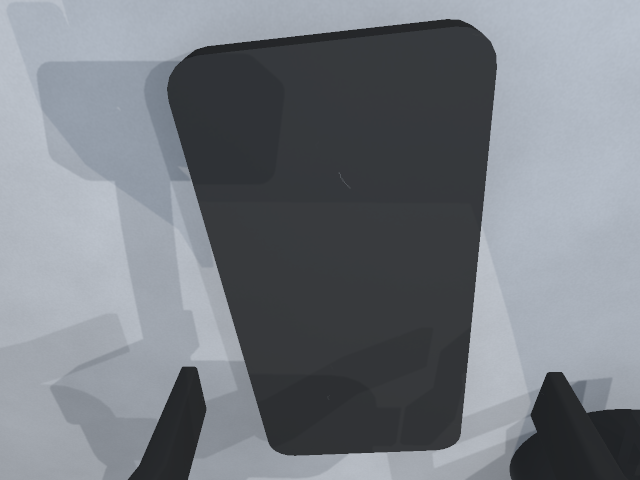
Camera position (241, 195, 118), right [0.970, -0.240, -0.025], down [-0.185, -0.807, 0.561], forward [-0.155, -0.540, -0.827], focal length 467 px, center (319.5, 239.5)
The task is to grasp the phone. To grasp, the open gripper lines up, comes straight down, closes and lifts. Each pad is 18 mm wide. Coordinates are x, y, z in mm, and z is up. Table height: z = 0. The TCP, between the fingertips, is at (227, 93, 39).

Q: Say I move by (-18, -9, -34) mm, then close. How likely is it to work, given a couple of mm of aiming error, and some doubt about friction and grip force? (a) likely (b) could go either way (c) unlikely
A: c
